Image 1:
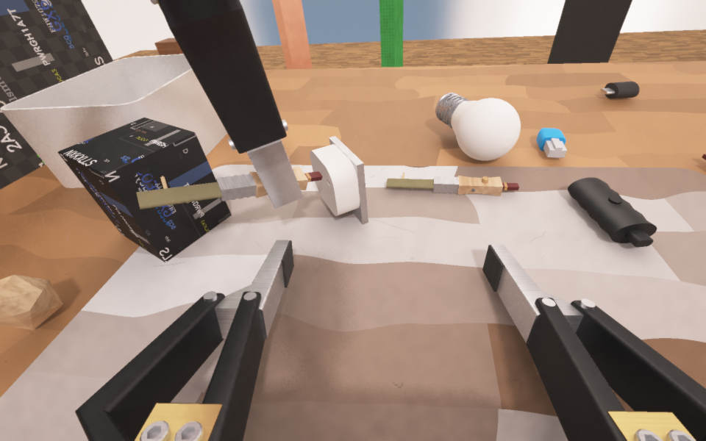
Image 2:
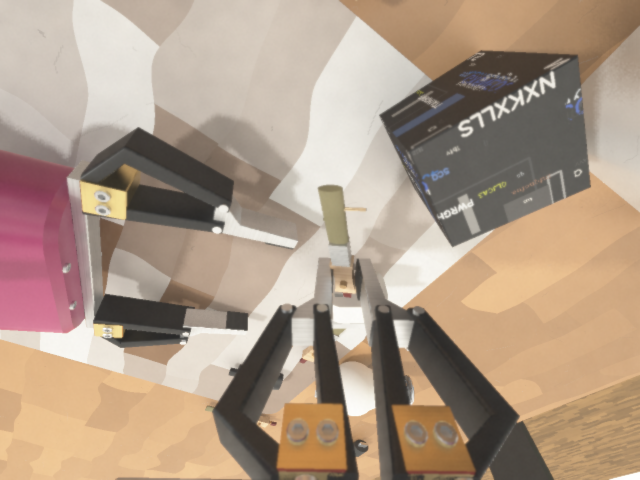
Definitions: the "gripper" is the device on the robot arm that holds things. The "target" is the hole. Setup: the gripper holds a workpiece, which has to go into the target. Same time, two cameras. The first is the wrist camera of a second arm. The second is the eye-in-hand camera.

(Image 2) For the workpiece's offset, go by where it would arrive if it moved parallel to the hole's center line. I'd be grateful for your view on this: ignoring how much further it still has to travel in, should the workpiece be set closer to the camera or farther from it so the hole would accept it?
farther

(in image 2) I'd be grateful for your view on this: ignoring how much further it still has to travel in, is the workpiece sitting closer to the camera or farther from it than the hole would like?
closer

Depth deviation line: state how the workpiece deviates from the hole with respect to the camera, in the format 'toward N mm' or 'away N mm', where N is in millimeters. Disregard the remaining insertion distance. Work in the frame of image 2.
toward 2.8 mm

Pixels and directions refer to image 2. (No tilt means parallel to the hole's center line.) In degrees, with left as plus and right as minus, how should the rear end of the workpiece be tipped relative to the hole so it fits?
-5.8°

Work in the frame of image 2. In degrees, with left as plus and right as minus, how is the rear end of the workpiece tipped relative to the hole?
+5.8°

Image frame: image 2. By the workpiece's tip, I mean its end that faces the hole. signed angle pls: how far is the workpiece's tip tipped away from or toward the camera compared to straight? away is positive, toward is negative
+15.8°

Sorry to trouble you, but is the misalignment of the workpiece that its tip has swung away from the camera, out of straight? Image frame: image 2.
Yes

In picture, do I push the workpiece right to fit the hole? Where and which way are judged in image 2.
No
